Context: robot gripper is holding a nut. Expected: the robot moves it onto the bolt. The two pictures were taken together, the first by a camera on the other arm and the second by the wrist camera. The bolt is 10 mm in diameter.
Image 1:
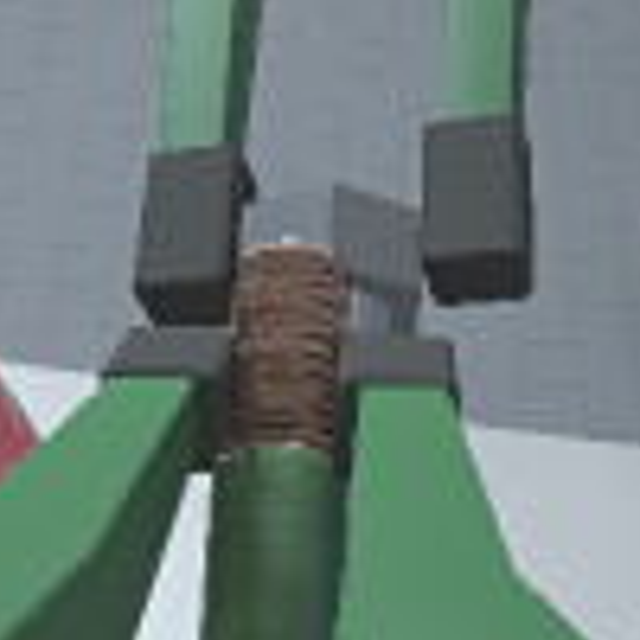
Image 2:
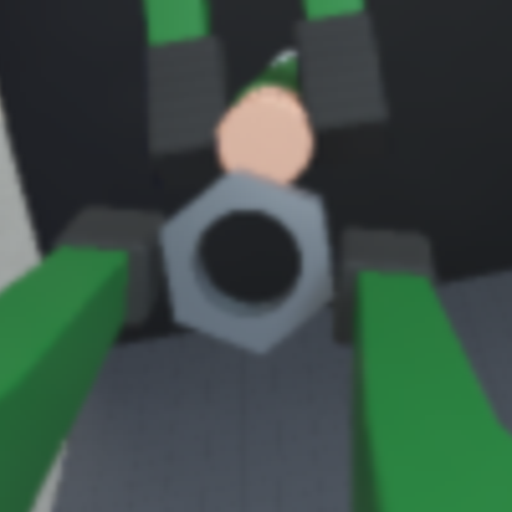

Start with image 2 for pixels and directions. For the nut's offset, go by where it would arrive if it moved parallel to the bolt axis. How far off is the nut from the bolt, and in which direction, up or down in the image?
11 mm down

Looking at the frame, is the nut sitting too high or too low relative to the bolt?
Too low

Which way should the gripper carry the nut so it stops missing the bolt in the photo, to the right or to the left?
It should carry it to the right.

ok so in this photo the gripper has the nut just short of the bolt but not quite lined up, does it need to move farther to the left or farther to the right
farther to the right
